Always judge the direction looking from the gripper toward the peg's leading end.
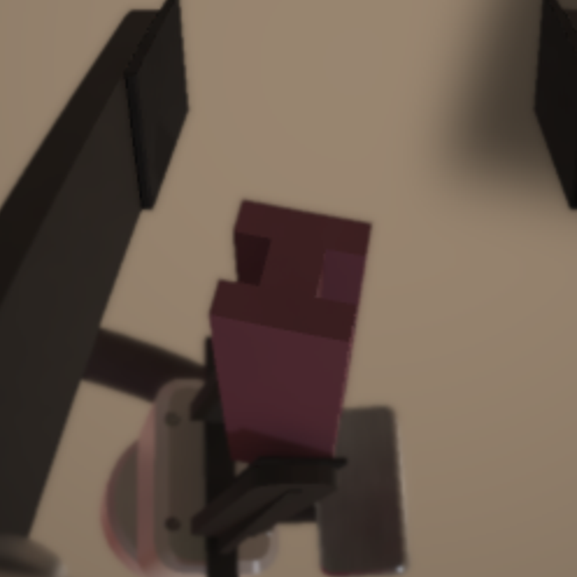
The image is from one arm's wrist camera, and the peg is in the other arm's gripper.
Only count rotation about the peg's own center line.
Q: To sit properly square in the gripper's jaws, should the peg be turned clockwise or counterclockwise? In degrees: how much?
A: Clockwise, 13.6 degrees
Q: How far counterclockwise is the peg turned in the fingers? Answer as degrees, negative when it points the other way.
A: 13.6
